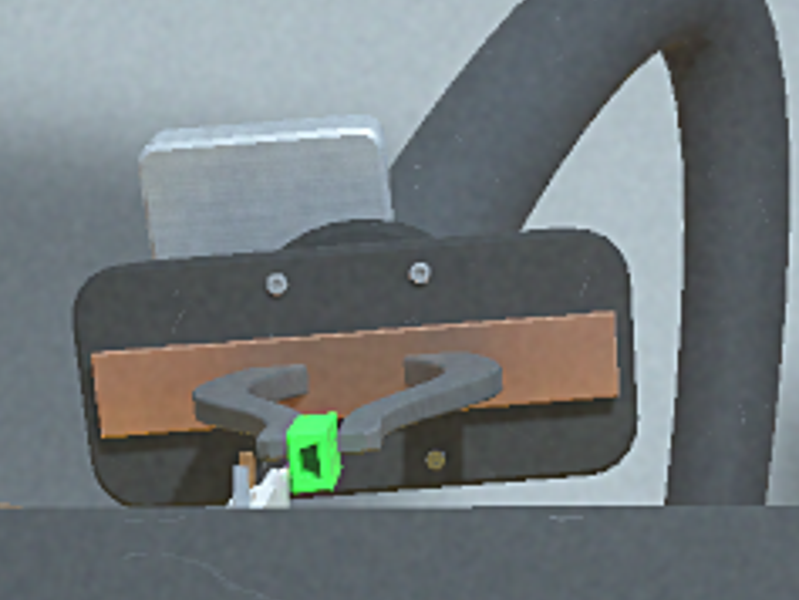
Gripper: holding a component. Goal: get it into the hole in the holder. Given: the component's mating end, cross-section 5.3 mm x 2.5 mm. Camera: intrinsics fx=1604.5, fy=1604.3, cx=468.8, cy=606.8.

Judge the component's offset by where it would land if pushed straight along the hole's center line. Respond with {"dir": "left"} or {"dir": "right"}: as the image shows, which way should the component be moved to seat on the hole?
{"dir": "right"}
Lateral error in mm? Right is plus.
-2.3 mm
